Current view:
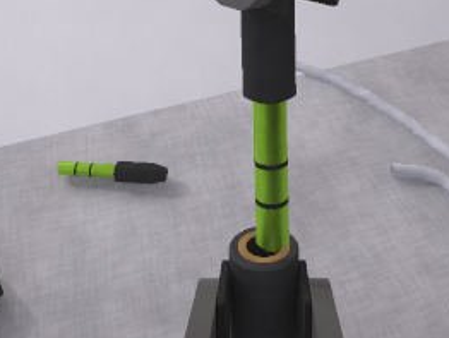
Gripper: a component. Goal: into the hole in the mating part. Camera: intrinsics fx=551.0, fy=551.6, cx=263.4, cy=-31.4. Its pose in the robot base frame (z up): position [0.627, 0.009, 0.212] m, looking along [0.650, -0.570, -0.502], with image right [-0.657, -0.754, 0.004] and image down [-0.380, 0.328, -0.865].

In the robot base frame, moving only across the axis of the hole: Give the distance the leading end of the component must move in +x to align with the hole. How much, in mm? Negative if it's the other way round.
4.1
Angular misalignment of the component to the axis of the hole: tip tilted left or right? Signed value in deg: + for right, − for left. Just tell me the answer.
1.3
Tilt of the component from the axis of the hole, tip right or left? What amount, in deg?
Right, 1.3°
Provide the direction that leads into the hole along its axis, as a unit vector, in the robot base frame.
[-0.29, 0.25, -0.93]
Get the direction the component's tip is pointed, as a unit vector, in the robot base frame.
[-0.32, 0.24, -0.92]
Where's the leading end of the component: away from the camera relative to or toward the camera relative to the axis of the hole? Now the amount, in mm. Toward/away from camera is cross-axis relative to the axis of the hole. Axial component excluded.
Toward, 4.2 mm
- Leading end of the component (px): (272, 244)
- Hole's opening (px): (263, 245)
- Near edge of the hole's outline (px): (263, 257)
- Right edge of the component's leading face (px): (284, 244)
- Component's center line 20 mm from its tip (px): (270, 144)
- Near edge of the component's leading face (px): (273, 251)
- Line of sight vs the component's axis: 57.0°
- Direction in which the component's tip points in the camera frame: [0.02, 0.99, 0.11]
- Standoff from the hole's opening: 3.1 mm
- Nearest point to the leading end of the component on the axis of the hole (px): (263, 231)
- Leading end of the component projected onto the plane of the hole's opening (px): (272, 259)
